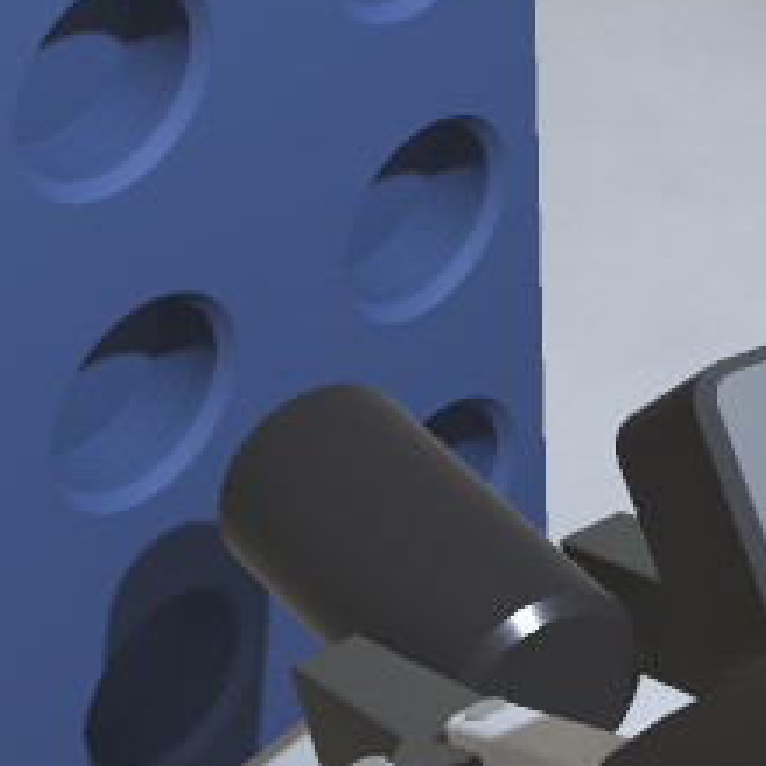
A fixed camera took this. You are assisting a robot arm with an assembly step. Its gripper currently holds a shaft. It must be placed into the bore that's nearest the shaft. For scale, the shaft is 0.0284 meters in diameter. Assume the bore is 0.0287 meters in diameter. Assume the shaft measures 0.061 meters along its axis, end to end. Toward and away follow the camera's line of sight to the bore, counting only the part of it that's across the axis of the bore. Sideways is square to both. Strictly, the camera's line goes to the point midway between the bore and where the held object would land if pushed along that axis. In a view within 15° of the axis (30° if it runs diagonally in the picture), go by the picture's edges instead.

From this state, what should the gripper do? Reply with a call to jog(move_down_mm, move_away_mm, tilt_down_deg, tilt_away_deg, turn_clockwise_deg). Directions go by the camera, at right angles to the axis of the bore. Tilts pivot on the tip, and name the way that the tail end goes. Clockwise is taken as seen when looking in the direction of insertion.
jog(3.2, -2.5, -8, 14, 0)
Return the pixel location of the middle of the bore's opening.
(146, 402)
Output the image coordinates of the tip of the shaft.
(310, 473)
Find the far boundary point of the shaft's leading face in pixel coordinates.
(366, 511)
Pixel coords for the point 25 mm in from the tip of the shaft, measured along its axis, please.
(405, 564)
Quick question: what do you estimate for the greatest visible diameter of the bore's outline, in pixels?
220 px
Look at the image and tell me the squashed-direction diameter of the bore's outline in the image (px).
129 px
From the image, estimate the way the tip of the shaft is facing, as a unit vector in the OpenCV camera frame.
[-0.64, -0.37, 0.67]
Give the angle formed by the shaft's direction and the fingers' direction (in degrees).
19°
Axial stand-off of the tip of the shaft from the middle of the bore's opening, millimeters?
27 mm
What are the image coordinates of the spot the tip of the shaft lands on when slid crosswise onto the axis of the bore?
(287, 489)
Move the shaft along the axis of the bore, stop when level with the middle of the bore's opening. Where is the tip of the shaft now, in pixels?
(169, 388)
